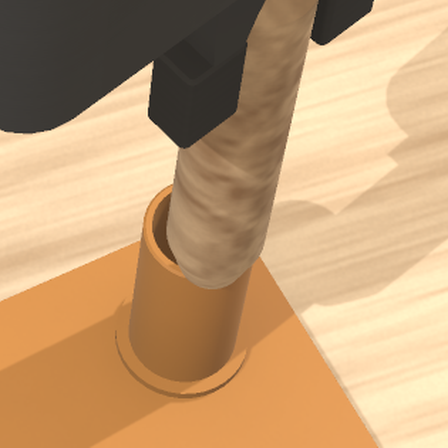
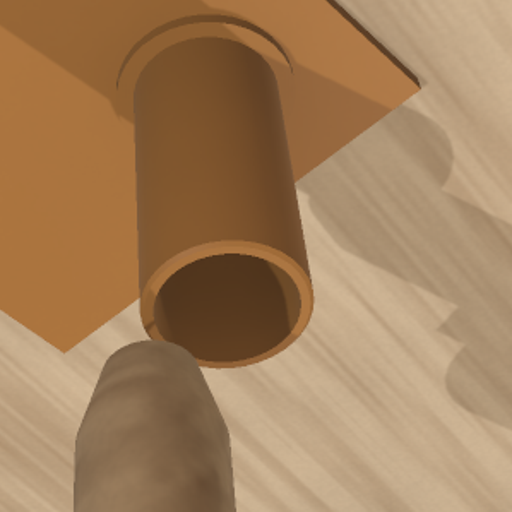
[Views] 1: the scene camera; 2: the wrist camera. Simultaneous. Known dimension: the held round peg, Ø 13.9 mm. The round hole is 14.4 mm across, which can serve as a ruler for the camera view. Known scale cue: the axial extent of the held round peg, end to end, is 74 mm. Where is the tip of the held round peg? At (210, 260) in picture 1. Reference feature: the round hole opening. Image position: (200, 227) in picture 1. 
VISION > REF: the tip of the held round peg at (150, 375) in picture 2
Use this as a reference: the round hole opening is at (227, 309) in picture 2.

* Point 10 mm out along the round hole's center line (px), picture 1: (206, 194)
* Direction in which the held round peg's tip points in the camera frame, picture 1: [0.00, 0.57, 0.82]
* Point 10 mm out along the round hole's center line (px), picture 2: (235, 387)
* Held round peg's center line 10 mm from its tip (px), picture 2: (153, 459)
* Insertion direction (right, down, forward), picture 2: [-0.07, -0.54, 0.84]
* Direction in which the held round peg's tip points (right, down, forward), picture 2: [-0.06, -0.54, 0.84]
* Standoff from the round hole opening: 5.4 mm
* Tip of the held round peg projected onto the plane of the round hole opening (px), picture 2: (149, 334)
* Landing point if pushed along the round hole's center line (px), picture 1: (207, 277)

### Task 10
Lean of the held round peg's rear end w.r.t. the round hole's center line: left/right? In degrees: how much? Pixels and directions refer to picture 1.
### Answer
0°

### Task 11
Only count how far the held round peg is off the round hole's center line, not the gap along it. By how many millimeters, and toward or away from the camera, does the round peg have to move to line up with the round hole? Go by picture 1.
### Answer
7.8 mm away from the camera.

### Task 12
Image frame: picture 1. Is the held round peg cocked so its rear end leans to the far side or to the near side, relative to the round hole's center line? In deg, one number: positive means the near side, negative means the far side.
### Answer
0

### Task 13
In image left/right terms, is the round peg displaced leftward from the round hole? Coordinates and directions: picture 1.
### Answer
No

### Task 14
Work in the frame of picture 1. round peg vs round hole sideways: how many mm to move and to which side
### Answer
2.2 mm, left

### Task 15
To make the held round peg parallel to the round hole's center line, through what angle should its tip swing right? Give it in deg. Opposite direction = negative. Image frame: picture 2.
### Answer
0
